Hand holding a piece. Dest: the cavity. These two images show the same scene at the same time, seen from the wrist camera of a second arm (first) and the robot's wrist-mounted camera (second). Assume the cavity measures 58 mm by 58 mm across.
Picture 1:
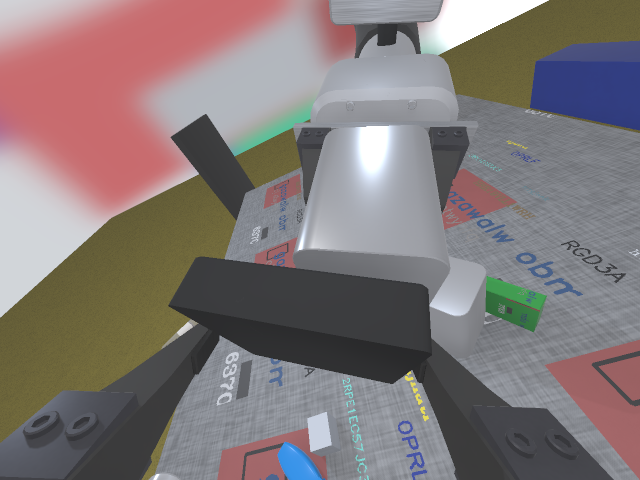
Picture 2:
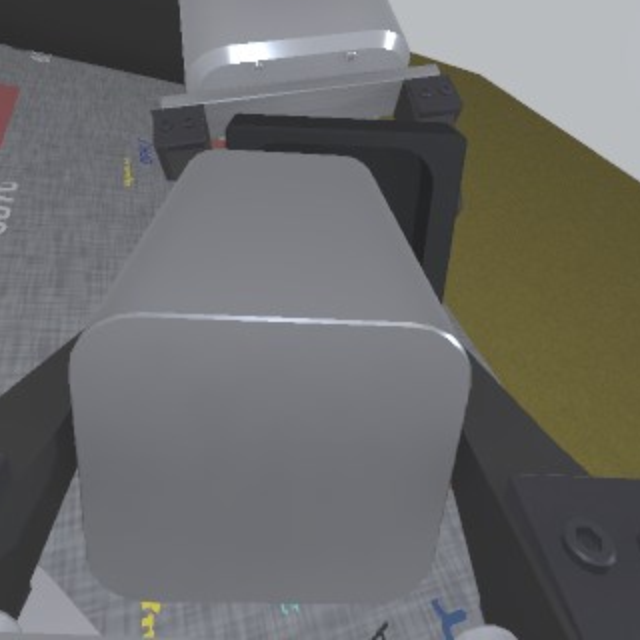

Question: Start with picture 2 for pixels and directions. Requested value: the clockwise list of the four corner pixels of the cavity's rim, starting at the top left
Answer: (238,140), (438,149), (415,320), (237,312)
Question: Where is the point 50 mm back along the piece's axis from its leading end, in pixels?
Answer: (271,363)
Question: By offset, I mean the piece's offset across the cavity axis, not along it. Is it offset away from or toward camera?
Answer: Toward
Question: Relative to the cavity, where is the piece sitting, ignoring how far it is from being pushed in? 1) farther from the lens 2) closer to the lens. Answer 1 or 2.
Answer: 2
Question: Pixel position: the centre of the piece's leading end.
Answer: (276,239)
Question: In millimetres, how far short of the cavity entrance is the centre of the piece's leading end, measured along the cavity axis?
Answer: 10 mm
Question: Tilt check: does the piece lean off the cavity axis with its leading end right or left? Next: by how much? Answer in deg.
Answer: left, 2.0 deg
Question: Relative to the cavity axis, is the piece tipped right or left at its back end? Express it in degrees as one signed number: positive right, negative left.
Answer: 2.0
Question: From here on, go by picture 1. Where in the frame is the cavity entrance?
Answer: (320,308)
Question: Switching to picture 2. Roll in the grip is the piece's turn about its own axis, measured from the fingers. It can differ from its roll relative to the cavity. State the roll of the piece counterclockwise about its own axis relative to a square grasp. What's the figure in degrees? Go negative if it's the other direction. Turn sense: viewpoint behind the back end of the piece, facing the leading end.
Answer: -1.2
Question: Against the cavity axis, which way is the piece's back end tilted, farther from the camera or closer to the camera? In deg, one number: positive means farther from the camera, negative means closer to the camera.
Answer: 0.3
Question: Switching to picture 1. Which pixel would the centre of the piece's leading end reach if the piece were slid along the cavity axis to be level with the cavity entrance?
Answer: (362,312)
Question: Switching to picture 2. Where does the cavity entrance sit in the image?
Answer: (332,235)
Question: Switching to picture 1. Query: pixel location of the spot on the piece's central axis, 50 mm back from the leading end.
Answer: (370,199)
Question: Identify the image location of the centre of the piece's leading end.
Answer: (365,288)
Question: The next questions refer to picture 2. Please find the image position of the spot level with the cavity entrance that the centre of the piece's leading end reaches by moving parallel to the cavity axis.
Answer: (278,225)
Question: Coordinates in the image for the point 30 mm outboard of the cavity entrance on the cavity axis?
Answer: (339,290)
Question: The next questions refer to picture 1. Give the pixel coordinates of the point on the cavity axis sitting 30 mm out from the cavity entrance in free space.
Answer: (332,246)
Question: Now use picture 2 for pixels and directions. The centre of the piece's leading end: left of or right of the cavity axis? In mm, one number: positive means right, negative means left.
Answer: -17
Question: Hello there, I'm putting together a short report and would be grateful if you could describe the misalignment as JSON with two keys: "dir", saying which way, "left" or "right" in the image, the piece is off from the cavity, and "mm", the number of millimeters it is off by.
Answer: {"dir": "left", "mm": 17}
